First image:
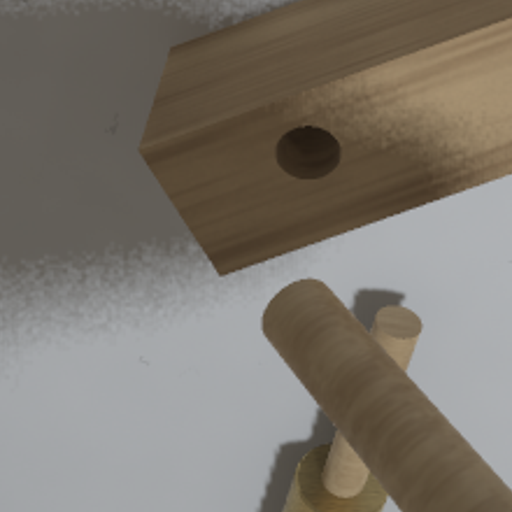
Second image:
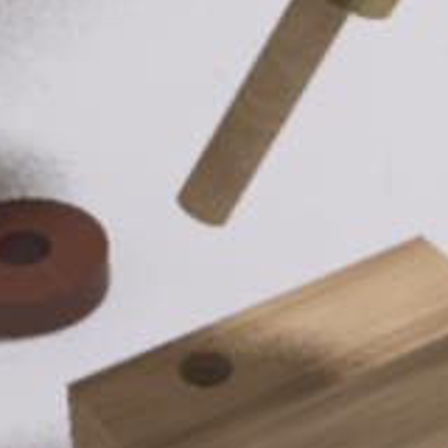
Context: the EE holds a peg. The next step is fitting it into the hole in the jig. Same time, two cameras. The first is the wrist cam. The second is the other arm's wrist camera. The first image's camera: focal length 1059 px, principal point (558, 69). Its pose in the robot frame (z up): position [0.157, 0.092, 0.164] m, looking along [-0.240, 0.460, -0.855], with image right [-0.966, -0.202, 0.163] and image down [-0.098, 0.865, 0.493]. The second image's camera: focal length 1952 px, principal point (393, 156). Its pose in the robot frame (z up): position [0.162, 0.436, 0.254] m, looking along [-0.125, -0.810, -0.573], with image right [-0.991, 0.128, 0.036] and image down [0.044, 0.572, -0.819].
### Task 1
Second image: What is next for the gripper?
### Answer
Swing the peg's tail end 28° left and 7° toward the camera, pivoting on its tip. Then guide it straight in.
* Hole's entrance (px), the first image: (308, 153)
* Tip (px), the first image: (297, 311)
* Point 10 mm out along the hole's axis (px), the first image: (305, 193)
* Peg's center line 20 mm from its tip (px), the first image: (383, 414)
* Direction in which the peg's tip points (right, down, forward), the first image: [-0.62, -0.39, 0.67]
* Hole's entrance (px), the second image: (205, 369)
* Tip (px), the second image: (201, 209)
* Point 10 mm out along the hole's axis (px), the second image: (204, 324)
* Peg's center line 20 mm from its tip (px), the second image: (259, 110)
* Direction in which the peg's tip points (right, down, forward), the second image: [-0.49, 0.79, 0.36]
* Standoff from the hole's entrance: 34.0 mm
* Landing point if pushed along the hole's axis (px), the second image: (205, 368)
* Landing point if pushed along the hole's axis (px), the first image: (308, 152)
